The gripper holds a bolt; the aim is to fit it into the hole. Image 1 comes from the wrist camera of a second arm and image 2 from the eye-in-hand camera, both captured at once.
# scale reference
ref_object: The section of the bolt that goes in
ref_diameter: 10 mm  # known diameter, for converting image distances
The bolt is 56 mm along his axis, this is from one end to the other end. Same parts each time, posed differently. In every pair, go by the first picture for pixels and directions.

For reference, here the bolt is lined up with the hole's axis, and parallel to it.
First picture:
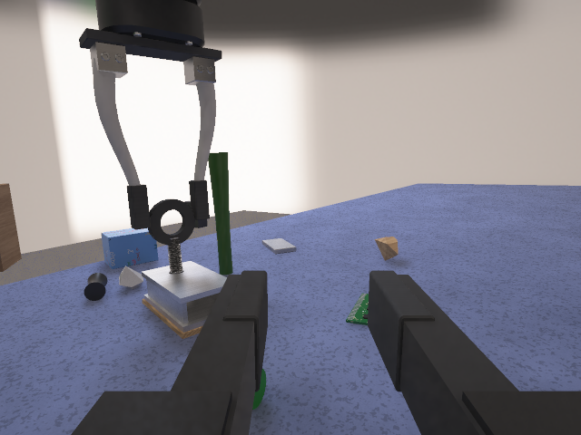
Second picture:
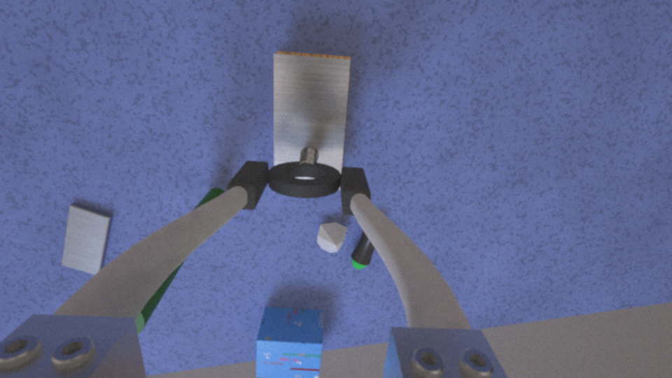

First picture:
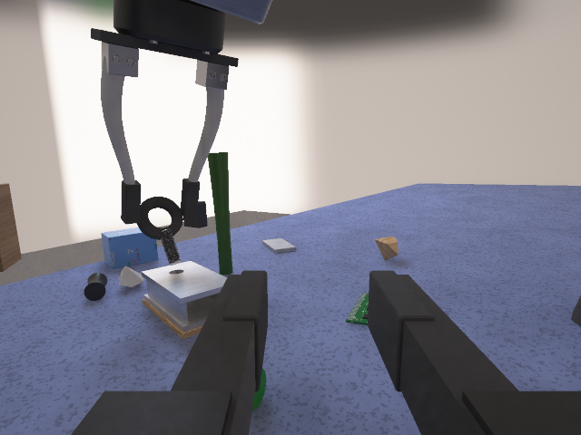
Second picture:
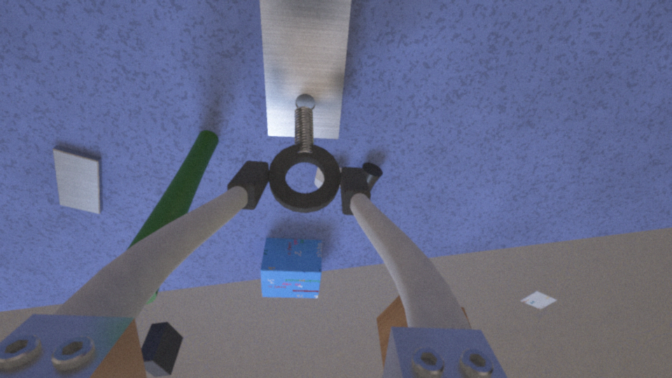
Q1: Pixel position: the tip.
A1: [175, 263]
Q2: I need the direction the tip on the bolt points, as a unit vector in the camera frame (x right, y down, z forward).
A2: [0.37, 0.91, -0.17]

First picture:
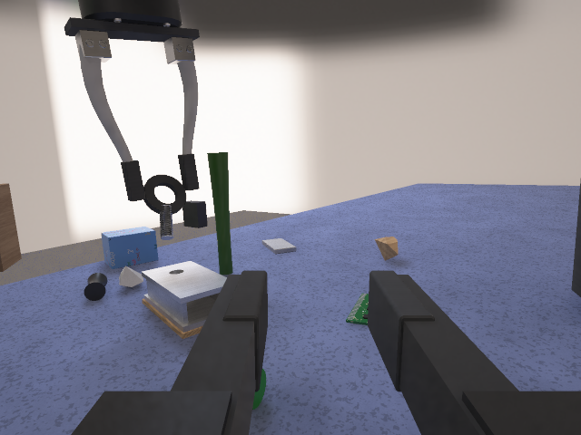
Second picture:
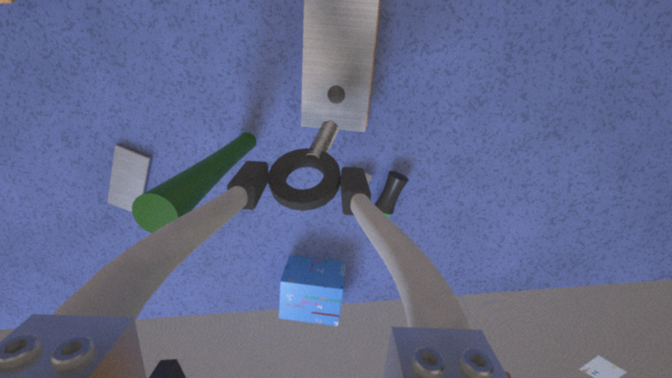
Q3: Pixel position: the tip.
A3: [167, 238]
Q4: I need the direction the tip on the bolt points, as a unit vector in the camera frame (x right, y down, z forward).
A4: [0.17, 0.92, -0.36]

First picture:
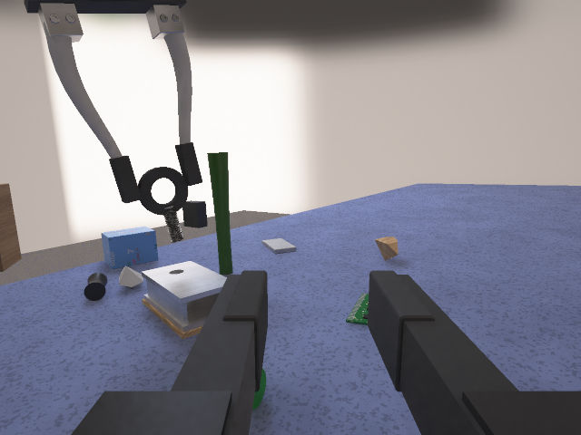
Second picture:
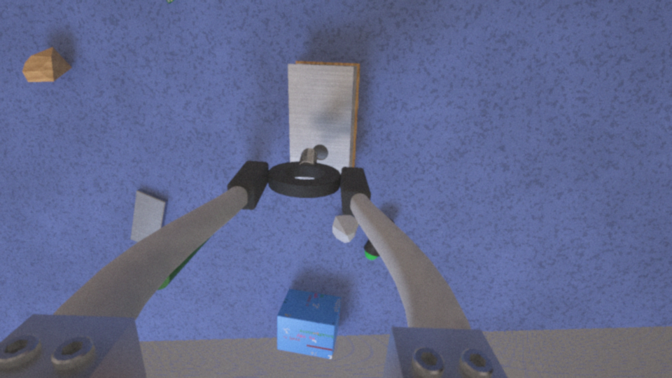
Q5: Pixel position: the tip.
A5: [177, 240]
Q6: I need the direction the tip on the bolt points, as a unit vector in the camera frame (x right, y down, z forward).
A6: [0.17, 0.94, 0.28]

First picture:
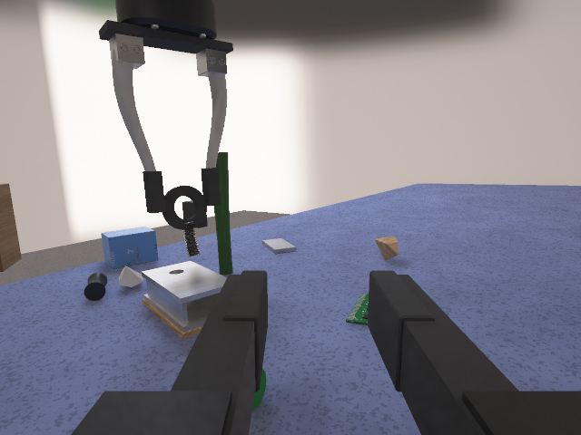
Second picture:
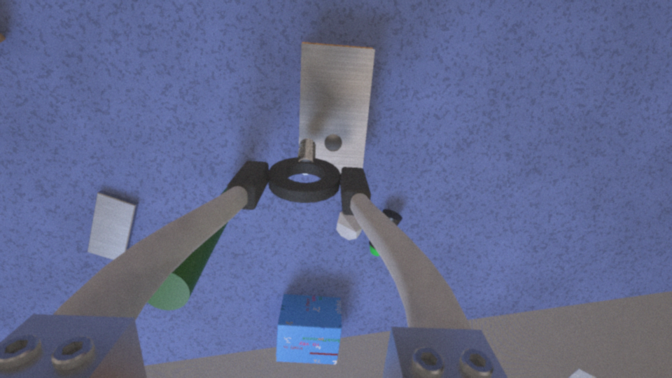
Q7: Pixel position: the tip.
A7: [193, 255]
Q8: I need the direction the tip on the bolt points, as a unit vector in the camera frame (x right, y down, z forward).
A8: [0.17, 0.98, 0.06]

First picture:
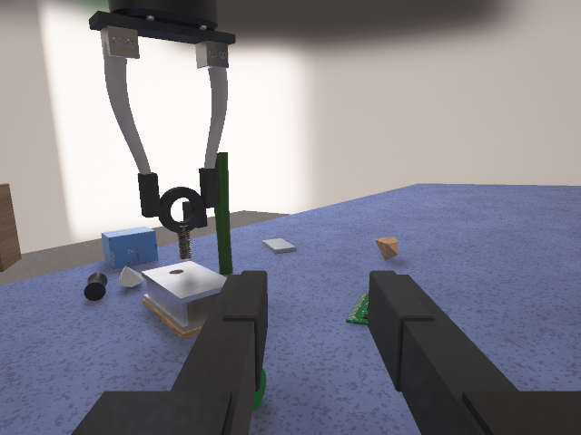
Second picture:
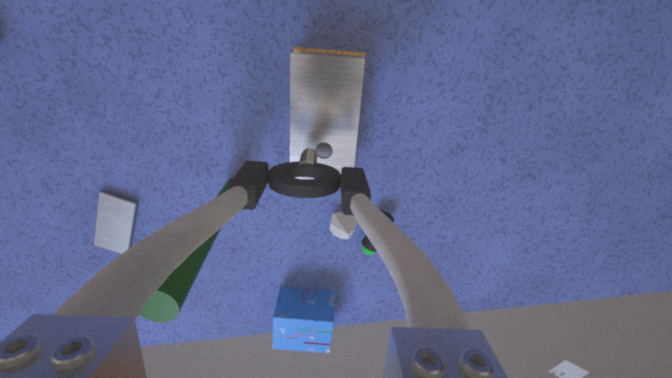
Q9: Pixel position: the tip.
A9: [185, 257]
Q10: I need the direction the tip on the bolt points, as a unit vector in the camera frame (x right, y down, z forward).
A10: [0.00, 0.97, 0.25]
